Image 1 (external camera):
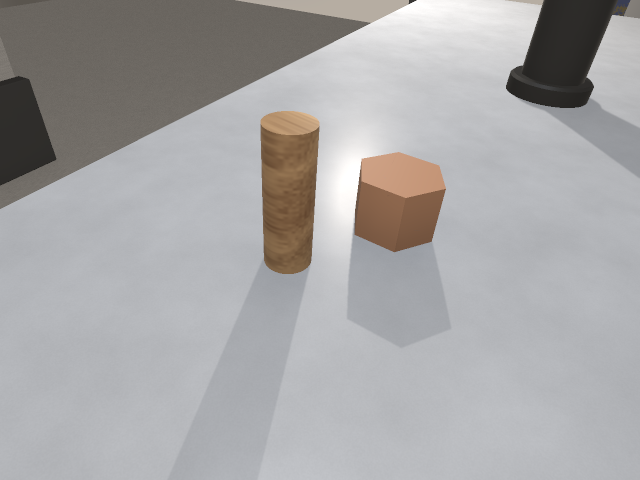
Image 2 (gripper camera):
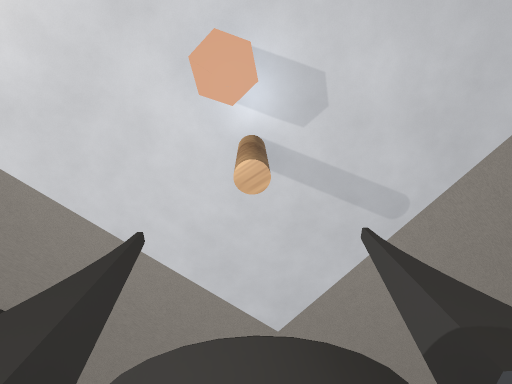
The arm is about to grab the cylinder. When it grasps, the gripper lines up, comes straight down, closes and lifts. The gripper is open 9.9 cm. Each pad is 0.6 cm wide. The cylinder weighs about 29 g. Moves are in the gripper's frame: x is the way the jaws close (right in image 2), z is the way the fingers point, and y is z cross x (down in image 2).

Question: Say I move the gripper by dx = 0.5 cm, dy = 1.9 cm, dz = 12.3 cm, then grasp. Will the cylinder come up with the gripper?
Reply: No

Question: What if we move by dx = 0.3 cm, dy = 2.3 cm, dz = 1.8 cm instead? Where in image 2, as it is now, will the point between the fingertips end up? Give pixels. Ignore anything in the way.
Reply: [258, 252]

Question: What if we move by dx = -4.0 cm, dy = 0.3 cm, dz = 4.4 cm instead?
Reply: [187, 199]

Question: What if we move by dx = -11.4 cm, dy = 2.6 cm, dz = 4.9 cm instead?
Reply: [78, 230]

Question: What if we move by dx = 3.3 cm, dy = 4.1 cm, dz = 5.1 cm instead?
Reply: [300, 243]

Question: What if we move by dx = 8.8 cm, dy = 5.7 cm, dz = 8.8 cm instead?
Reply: [357, 233]

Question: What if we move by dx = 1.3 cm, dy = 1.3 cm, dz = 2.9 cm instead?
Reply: [276, 226]

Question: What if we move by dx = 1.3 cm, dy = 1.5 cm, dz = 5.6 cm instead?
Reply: [272, 206]

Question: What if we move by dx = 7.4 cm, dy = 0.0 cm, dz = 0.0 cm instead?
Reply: [415, 231]
